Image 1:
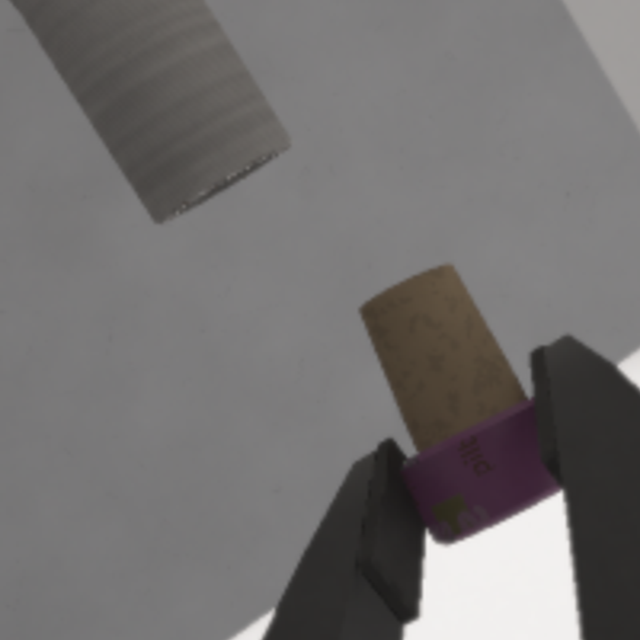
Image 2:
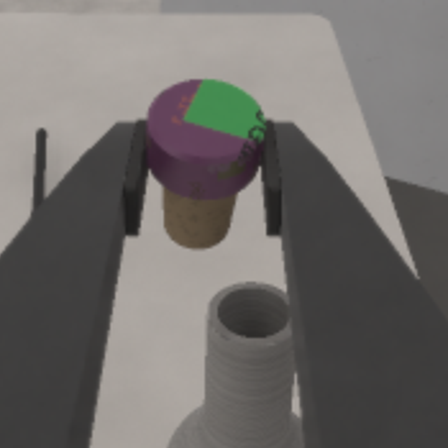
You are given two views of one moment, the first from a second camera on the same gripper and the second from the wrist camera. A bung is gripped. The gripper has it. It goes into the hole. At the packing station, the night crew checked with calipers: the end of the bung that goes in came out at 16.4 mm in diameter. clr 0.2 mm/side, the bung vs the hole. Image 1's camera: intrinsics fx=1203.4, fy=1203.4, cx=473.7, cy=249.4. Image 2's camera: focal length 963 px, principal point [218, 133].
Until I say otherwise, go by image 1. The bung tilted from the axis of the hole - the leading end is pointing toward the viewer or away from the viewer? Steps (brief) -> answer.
If it were straight, the bung would be seen about 96° from end-on
It's seen about 82° from end-on
Its back end leans 96 - 82 = 14° toward the viewer, so its leading end points away from the viewer
Answer: away

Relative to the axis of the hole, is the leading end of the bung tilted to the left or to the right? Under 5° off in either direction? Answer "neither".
right

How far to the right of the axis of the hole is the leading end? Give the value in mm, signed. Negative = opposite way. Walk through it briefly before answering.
Leading end at [406, 287], hole at [226, 184]
Gap along the axis ≈ 24.7 mm
Pushed straight in, it lands at [310, 133]
Its miss has a component of 98.3 px to the right
Scale that way ≈ 7.4 px/mm
Offset = 98.3 / 7.4 = 13.3 mm
Answer: 13.3
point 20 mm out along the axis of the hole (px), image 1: [304, 308]
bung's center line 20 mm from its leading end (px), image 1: [470, 419]
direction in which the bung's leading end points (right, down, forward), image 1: [-0.44, -0.89, 0.14]
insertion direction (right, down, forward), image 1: [-0.52, -0.85, -0.10]
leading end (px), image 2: [196, 222]
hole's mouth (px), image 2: [253, 312]
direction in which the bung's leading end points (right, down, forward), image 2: [-0.07, 0.68, 0.73]
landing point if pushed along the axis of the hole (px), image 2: [195, 307]
